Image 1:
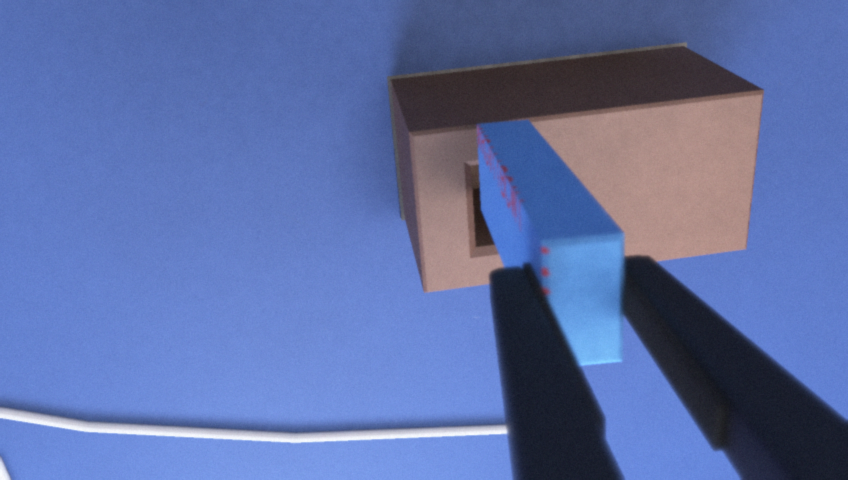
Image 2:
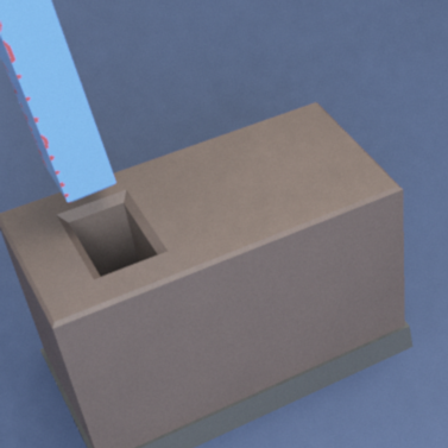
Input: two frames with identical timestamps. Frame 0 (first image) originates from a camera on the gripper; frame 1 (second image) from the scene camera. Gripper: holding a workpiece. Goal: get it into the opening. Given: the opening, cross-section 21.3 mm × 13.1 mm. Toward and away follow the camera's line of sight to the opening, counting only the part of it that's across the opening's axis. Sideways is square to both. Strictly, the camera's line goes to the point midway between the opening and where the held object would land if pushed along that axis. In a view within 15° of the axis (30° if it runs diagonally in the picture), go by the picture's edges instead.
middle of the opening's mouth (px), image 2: (110, 232)
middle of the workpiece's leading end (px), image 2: (80, 175)
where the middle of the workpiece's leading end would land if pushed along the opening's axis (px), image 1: (496, 153)
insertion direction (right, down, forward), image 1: [-0.13, -0.44, 0.89]
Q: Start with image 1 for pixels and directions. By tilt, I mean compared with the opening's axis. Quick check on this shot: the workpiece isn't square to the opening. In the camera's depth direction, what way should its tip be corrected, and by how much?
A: Toward the camera, 7°
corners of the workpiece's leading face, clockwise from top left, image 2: (48, 165), (88, 150), (113, 185), (71, 202)
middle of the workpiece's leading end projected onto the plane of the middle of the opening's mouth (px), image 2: (87, 200)
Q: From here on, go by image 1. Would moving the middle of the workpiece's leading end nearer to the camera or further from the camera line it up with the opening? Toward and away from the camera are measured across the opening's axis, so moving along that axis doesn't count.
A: further
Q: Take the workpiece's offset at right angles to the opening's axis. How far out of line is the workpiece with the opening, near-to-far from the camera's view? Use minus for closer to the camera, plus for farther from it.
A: -12.6 mm
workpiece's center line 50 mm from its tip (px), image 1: (550, 246)
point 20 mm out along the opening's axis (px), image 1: (522, 244)
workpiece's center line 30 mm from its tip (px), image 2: (34, 55)
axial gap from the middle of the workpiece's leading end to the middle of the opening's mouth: 7.2 mm
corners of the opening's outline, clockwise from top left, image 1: (472, 168), (528, 161), (530, 243), (477, 250)
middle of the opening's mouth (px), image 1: (502, 206)
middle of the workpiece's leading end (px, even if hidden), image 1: (503, 164)
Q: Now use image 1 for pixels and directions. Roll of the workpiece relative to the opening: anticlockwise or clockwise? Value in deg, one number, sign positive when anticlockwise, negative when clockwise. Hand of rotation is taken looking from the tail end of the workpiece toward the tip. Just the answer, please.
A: -1
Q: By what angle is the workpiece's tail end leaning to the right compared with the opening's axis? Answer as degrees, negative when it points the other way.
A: -1
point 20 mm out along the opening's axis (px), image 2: (91, 159)
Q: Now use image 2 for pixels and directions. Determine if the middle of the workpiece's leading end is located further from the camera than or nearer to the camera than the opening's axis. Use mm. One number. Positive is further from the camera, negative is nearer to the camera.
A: 13.2
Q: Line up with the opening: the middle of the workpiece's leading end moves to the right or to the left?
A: right
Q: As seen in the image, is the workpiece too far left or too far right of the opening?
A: Too far left
